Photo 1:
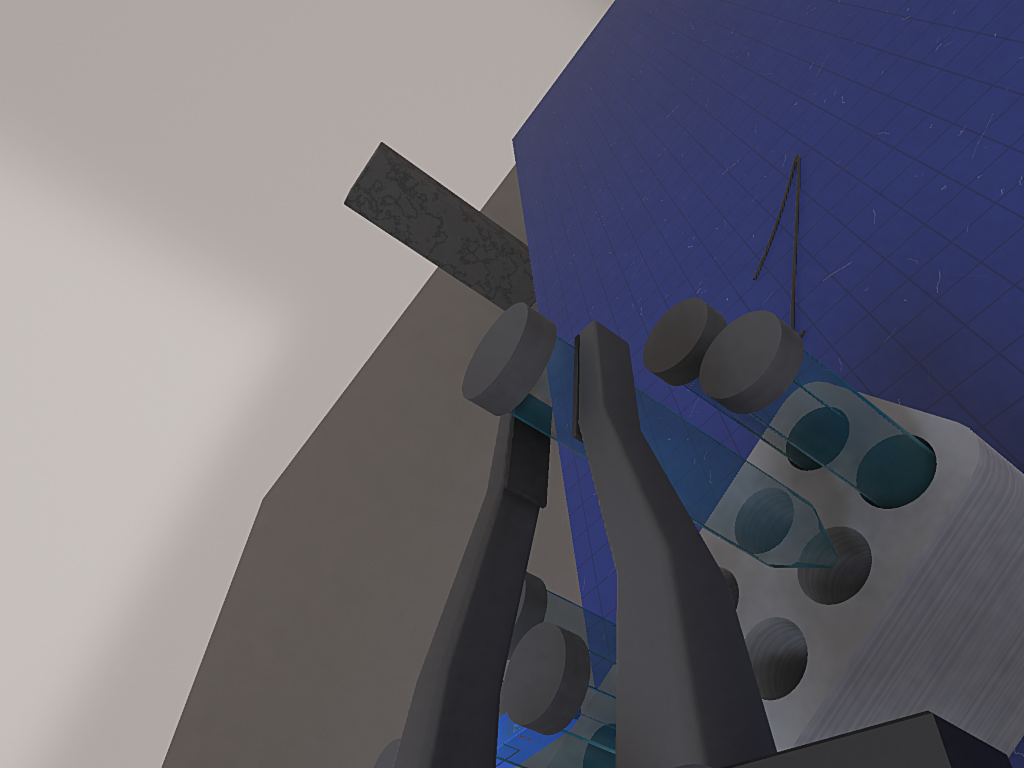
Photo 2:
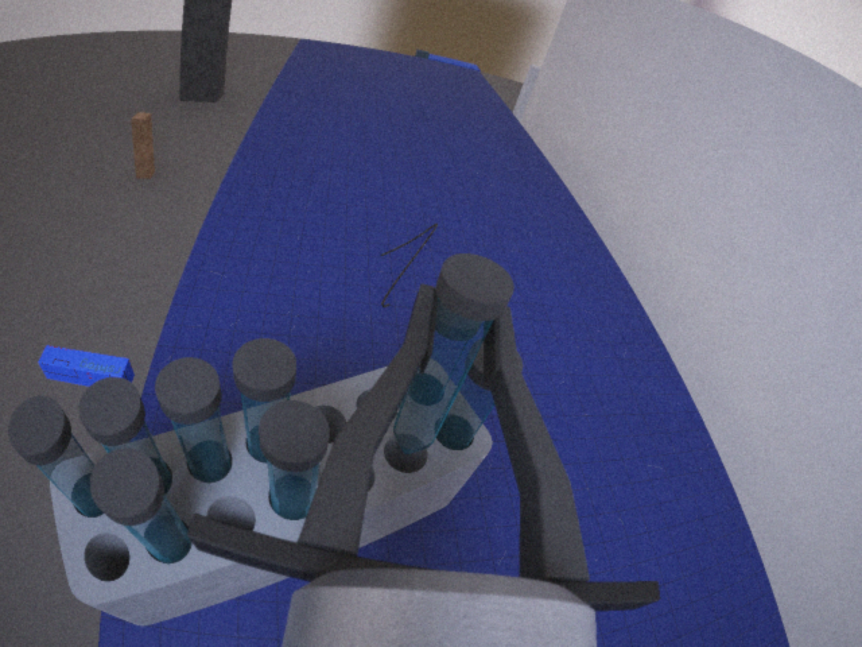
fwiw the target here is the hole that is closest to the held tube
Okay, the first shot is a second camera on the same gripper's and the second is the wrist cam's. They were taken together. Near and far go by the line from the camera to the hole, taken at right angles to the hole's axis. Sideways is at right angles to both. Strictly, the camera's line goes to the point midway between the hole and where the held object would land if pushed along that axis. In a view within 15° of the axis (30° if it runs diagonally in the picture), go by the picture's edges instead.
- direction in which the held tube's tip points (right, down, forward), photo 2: [-0.24, 0.71, 0.67]
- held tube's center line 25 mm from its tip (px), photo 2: (417, 424)
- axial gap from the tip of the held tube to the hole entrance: 1.1 mm
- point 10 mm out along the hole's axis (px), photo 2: (410, 443)
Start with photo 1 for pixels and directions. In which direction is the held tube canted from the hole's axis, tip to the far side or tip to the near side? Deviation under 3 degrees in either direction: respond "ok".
ok
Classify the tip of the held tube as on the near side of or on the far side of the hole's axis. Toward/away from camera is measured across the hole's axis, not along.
far side
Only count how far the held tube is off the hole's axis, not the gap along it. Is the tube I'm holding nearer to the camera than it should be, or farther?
It's farther than it should be.
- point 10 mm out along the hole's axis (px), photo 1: (809, 549)
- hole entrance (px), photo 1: (832, 564)
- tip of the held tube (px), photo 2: (406, 450)
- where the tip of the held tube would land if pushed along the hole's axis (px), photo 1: (832, 561)
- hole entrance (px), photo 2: (406, 452)
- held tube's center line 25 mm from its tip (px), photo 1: (767, 520)
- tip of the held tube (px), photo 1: (829, 559)
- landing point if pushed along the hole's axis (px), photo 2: (406, 451)
